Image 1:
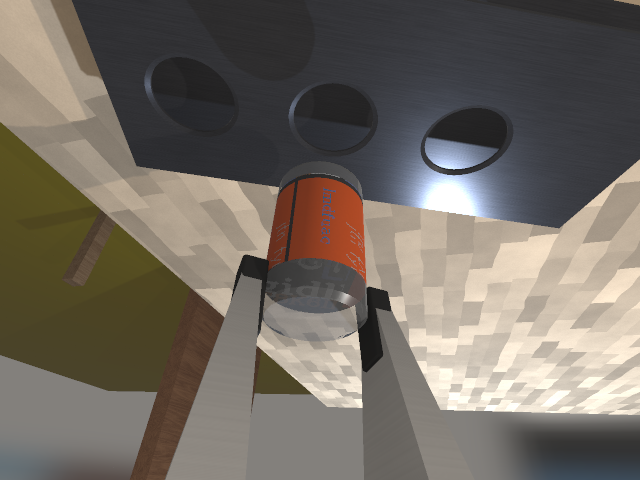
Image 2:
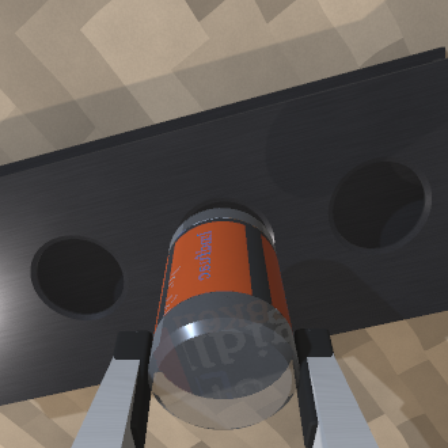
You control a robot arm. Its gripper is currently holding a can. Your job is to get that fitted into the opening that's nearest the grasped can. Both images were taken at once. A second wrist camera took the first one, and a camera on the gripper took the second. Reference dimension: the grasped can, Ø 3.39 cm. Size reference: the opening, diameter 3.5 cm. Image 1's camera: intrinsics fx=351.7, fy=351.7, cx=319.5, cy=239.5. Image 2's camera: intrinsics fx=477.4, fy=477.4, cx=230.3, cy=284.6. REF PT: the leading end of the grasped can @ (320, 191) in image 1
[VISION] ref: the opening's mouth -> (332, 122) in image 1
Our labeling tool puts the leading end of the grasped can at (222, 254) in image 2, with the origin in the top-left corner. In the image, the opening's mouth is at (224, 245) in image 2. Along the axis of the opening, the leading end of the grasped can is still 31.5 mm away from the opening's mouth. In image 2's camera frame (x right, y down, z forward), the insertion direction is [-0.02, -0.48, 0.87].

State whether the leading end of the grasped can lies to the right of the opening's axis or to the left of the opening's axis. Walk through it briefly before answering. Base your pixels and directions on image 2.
Leading end at (222, 254), opening at (224, 245)
Gap along the axis ≈ 31.5 mm
Pushed straight in, it lands at (222, 218)
Its miss has a component of 2.4 px to the left
Scale that way ≈ 2.59 px/mm
Offset = 2.4 / 2.59 = 0.9 mm
Answer: Left
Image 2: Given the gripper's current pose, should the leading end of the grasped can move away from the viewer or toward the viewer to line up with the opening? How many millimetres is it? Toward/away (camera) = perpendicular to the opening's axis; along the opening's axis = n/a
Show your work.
Image 2: leading end at (222, 254), opening at (224, 245)
Image 1: leading end at (320, 191), opening at (332, 122)
Let g be the gap along the axis, d the offset away from image 2's camera, and s the offset to the right in image 2
s ≈ -0.9 mm
In image 2 it looks 2.8 mm out along the axis: 0.41 g + 0.91 d + 0.01 s = 2.8
In image 1 it looks 27.2 mm out along the axis: 0.59 g - 0.76 d - 0.27 s = 27.2
Solving: g = 31.4 mm, d = -11.1 mm
Answer: 11.1 mm away
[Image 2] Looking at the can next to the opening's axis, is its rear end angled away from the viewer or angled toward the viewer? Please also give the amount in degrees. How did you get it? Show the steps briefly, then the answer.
Leading end at (222, 254)
50 mm back along its center line: (223, 359)
If it were straight, that would be at (222, 346)
The difference has a component of 12.7 px away from the viewer
At about 3.46 px/mm, that's 12.7 / 3.46 = 3.7 mm
Its rear end leans asin(3.7 / 50) = 4° that way, so its leading end points toward the viewer
Answer: 4° away
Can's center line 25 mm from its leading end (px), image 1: (317, 238)
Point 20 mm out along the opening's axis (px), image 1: (330, 152)
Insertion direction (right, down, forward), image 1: [0.07, -0.81, 0.58]
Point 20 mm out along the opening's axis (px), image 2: (225, 268)
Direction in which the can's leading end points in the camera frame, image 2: [-0.02, -0.55, 0.84]
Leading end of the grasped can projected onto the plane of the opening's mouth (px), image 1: (325, 141)
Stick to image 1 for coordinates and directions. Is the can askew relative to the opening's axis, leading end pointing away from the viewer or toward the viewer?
Away
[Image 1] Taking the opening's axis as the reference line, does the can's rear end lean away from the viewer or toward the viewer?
Toward
